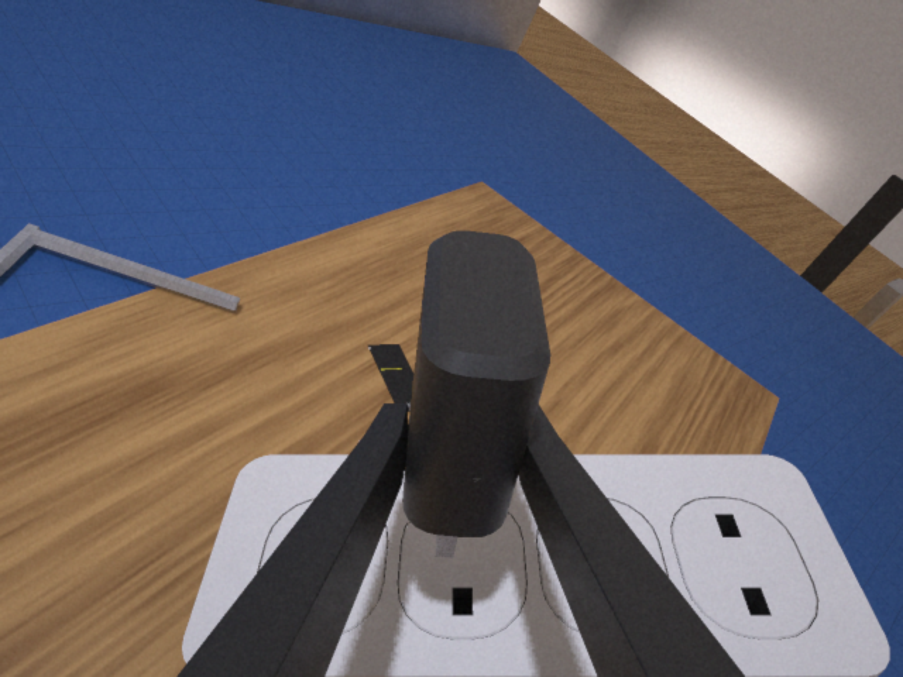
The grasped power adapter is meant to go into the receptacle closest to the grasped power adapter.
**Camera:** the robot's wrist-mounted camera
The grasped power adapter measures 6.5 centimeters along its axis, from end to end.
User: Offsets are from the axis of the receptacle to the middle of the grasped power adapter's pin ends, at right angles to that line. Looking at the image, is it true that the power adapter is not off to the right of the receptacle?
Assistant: Yes

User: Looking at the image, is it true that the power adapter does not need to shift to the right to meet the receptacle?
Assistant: No

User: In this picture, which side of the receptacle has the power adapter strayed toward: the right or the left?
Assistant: It has strayed toward the left.

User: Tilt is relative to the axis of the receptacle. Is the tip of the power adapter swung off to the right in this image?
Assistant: No.

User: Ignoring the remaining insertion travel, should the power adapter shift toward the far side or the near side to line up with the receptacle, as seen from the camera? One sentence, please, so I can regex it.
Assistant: It should shift toward the near side.

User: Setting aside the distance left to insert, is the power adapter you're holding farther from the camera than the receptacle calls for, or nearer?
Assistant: Farther
